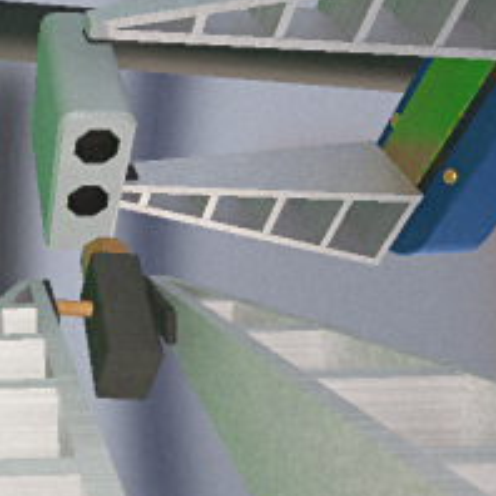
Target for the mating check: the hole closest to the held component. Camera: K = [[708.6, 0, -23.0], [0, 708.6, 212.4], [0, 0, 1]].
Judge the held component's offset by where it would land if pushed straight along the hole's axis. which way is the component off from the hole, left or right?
right
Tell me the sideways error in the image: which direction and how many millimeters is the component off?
Right, 1.2 mm
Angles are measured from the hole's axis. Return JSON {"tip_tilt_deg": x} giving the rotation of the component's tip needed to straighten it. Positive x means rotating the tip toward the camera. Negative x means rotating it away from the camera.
{"tip_tilt_deg": 3}
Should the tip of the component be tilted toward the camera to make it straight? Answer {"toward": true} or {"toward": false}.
{"toward": true}
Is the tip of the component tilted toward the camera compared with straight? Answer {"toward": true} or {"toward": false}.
{"toward": false}
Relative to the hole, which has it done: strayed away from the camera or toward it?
toward
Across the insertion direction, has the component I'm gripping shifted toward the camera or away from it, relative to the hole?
It has shifted toward the camera.
